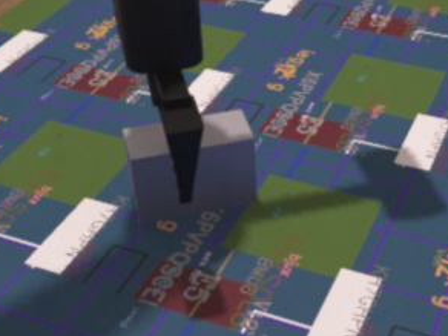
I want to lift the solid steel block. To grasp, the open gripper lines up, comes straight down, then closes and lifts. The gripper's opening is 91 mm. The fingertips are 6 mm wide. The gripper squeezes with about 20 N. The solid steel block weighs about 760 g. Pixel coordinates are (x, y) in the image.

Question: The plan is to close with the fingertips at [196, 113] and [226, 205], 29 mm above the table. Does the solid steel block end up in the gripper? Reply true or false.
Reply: true
